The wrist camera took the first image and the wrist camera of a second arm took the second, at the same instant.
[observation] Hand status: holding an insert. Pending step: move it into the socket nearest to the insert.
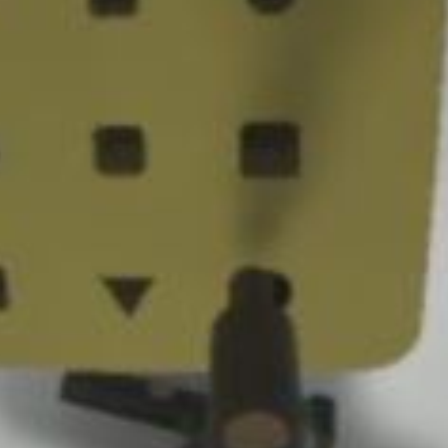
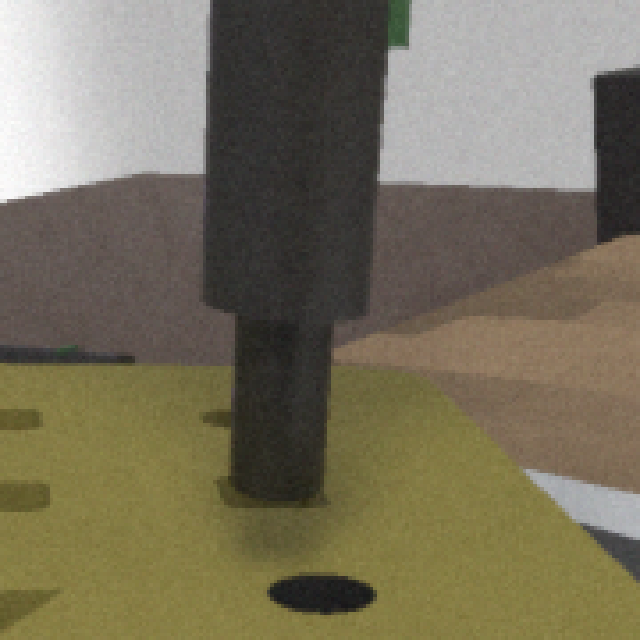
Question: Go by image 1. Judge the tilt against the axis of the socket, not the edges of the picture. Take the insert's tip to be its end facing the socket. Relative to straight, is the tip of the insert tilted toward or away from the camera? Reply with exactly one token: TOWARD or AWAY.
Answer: TOWARD

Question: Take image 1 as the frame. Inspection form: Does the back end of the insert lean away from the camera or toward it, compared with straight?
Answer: The back end leans 2° away from the camera.

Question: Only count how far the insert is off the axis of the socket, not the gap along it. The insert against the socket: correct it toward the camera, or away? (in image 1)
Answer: away

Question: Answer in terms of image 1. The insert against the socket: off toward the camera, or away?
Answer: toward the camera

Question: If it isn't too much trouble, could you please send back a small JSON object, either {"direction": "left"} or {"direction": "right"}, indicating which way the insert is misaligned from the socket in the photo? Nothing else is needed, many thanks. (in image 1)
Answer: {"direction": "left"}

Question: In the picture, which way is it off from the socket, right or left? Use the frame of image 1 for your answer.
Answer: left

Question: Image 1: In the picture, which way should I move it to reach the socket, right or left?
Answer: right
